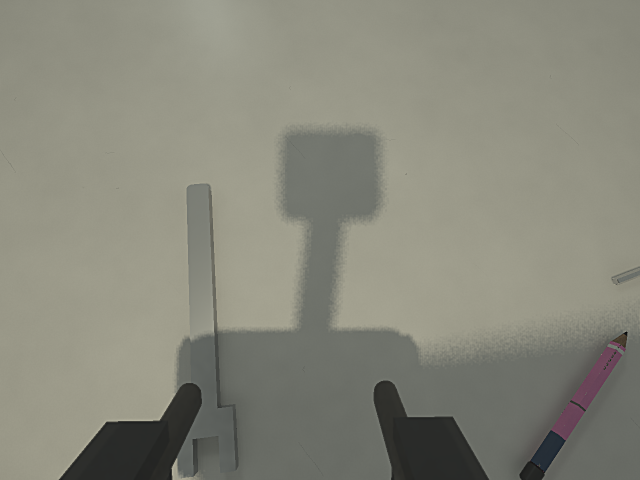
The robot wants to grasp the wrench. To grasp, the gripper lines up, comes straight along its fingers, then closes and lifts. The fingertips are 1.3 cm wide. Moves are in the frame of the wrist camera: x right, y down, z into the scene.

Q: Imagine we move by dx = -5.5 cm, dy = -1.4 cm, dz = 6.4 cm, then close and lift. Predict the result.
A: It's held firmly, and lifts cleanly.
